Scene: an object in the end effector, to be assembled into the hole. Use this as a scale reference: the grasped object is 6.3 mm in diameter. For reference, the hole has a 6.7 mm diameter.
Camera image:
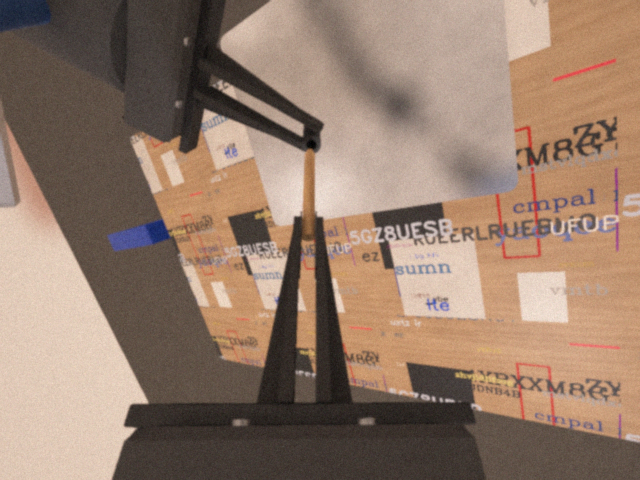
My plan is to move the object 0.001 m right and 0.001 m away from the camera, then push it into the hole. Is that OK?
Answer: Not yet. That move goes the wrong way. Swing the object's back end 16.8° towards the camera, pivoting on its tip. Move the object 0.001 m right and 0.001 m towards the camera. Then push it straight in.
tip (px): (309, 151)
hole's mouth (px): (311, 145)
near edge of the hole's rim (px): (311, 139)
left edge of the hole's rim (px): (306, 144)
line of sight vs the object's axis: 39.0°
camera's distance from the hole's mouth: 17.9 cm
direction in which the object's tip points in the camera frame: [-0.01, -0.84, 0.55]
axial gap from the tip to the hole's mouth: 0.008 m
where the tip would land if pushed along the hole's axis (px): (310, 146)
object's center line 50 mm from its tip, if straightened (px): (308, 195)
